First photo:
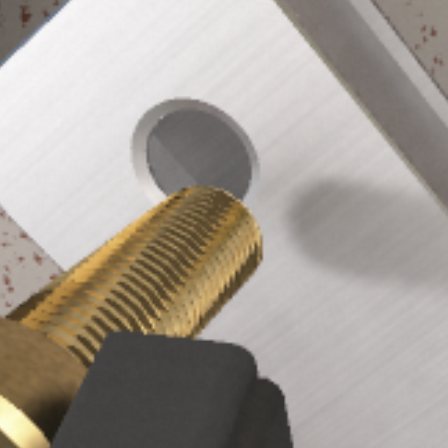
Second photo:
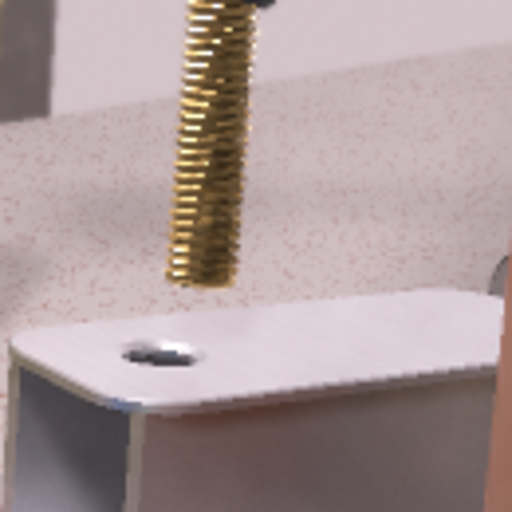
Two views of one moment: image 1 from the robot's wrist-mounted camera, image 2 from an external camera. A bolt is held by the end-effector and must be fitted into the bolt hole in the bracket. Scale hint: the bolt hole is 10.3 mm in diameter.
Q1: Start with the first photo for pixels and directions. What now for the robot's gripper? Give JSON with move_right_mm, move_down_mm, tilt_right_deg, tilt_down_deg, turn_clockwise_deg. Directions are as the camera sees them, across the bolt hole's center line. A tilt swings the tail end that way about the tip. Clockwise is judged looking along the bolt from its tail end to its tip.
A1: {"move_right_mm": -3.6, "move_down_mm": -4.6, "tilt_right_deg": 0, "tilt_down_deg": 0, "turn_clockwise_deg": 0}
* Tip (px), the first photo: (211, 236)
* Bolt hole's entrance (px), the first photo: (196, 165)
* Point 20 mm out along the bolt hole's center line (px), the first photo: (117, 218)
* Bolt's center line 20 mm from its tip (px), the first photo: (132, 307)
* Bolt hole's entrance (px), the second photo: (160, 353)
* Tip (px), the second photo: (200, 281)
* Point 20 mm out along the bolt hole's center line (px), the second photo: (171, 204)
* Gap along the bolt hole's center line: 9.2 mm
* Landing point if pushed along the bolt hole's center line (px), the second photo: (195, 348)
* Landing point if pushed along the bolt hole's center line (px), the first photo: (240, 211)
